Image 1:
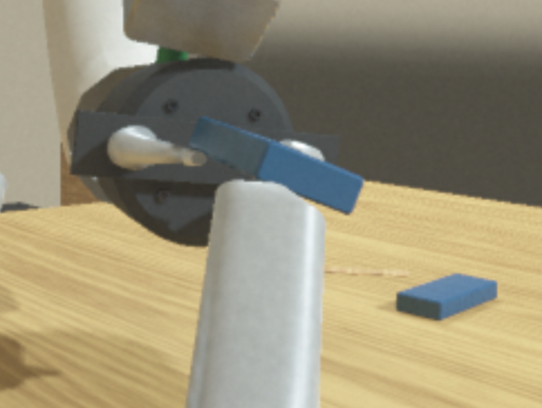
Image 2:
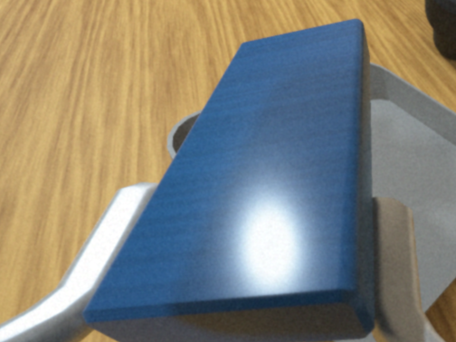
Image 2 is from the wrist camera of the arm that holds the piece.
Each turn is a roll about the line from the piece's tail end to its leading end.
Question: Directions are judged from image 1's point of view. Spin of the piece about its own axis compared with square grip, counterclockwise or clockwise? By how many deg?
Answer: 16° clockwise
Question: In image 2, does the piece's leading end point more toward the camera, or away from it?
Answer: Away
